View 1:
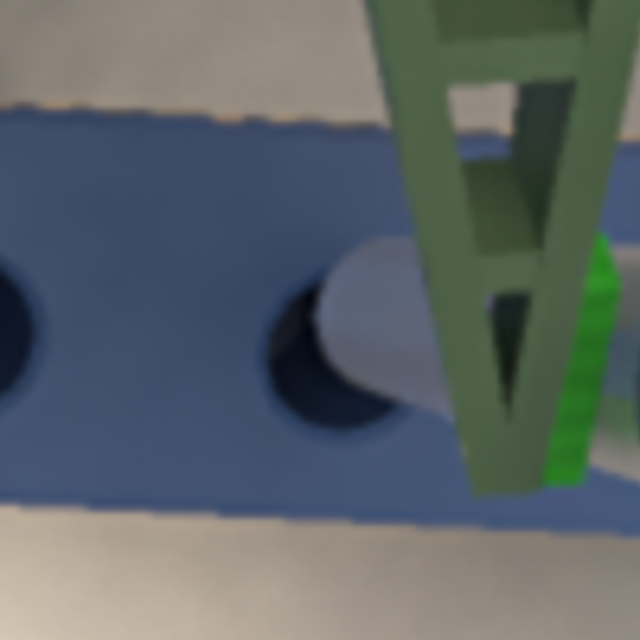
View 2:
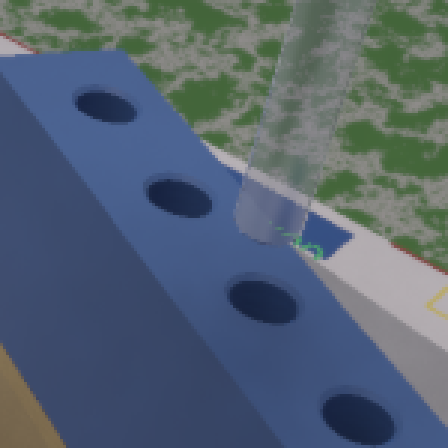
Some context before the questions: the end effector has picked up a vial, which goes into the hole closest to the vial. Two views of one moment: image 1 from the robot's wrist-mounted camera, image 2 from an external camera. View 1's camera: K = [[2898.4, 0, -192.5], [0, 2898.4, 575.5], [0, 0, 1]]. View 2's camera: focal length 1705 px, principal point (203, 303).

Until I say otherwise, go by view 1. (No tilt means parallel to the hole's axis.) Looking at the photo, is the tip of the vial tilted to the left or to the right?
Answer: To the right.

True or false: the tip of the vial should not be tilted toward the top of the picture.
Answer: False

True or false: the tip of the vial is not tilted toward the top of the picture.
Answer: True

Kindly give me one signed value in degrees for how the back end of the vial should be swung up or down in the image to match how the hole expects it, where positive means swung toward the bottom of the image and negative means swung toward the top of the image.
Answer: +4°

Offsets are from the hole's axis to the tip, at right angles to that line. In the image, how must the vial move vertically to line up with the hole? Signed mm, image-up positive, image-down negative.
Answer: -6 mm

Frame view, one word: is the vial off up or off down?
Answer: up
